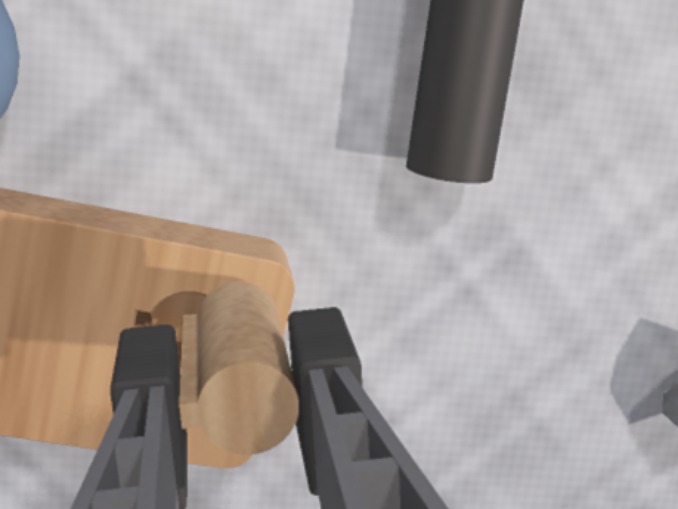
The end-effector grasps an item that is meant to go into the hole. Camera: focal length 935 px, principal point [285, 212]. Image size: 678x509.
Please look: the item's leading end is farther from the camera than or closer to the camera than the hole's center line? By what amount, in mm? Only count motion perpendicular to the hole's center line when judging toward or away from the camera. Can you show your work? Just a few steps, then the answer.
Tip at [238, 319], hole at [188, 332]
Gap along the axis ≈ 2.2 mm
Pushed straight in, it lands at [237, 314]
Its miss has a component of 15.0 px closer to the camera
Scale that way ≈ 5.55 px/mm
Offset = 15.0 / 5.55 = 2.7 mm
=> closer, 2.7 mm
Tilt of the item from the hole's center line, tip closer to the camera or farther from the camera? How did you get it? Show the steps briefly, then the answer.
Tip at [238, 319]
30 mm back along its center line: [247, 402]
If it were straight, that would be at [248, 408]
The difference has a component of 6.4 px closer to the camera
At about 6.74 px/mm, that's 6.4 / 6.74 = 0.9 mm
Its tail end leans asin(0.9 / 30) = 2° that way, so its tip points farther from the camera
=> farther
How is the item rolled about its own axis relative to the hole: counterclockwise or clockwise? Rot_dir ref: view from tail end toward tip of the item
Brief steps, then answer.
Across its tip, its midline runs from [190, 324] to [284, 314]
Matched to the hole, that would run from [191, 311] to [283, 328]
So it's rolled about 17° counterclockwise
=> counterclockwise
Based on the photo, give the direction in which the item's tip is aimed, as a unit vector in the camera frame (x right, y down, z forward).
[-0.09, -0.26, 0.96]
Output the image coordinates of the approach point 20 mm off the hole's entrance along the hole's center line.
[188, 388]
